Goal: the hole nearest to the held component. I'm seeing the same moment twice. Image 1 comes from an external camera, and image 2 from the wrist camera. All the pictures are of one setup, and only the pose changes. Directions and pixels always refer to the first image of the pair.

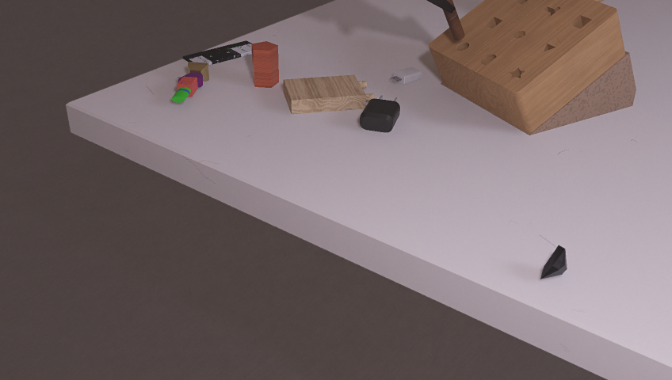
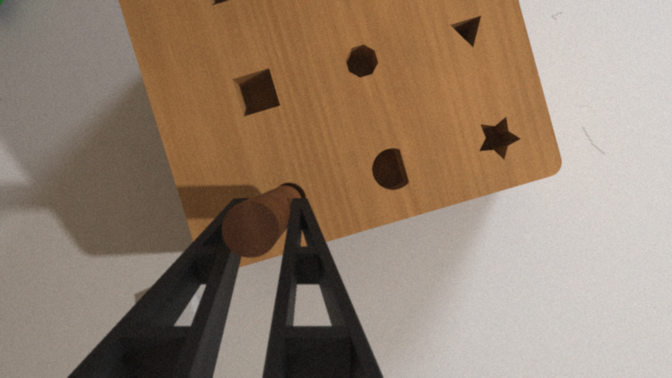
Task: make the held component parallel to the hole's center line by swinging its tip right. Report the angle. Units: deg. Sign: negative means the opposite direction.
0
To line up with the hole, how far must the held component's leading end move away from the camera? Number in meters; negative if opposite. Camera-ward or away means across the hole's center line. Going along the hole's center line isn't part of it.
0.0000
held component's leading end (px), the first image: [459, 36]
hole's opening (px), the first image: [462, 46]
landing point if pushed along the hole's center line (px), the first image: [462, 46]

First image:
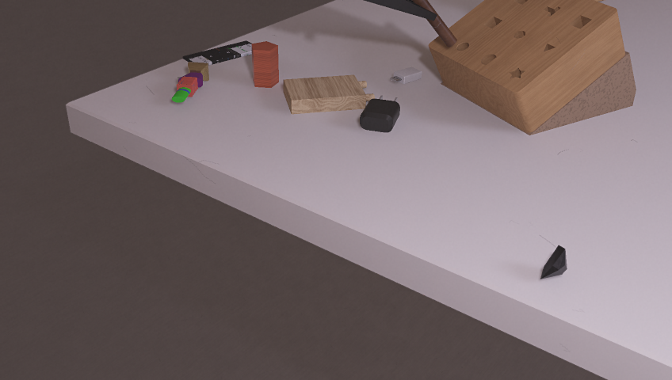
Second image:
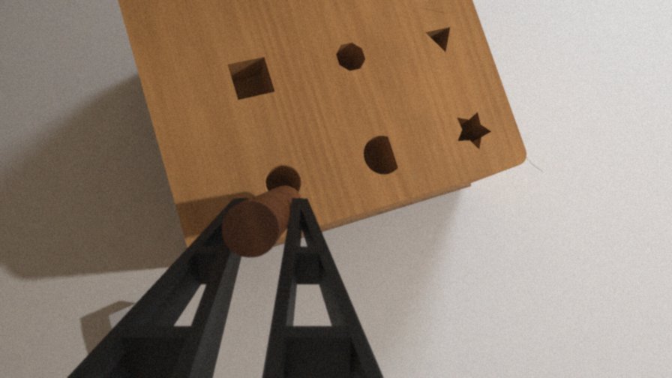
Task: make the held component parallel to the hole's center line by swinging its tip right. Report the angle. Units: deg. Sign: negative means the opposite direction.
-15
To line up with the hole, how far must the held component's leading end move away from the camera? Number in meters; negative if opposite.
+0.0010
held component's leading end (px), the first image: [452, 43]
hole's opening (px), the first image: [462, 46]
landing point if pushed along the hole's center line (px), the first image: [454, 50]

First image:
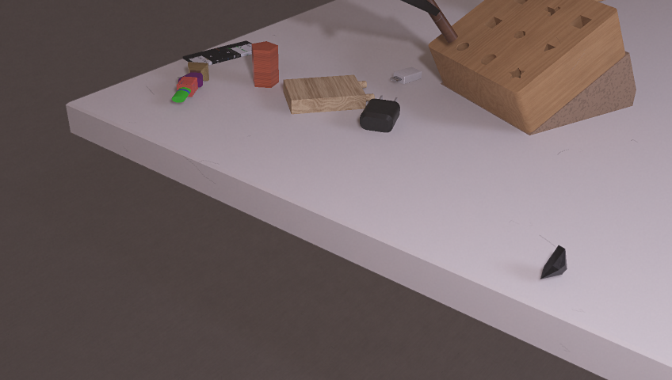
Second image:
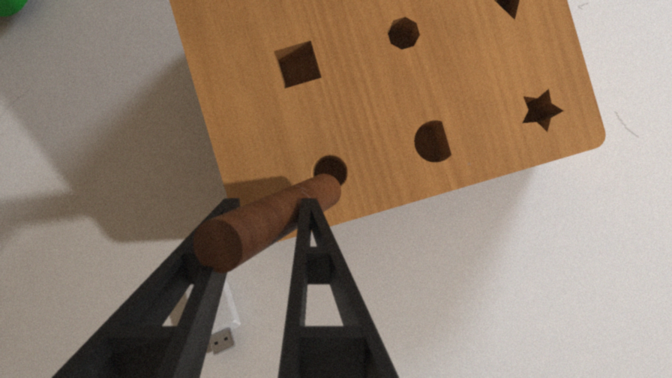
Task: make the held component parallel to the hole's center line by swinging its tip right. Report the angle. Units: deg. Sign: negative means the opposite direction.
-12
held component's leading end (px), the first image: [452, 39]
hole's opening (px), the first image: [462, 46]
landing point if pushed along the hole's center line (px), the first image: [456, 48]
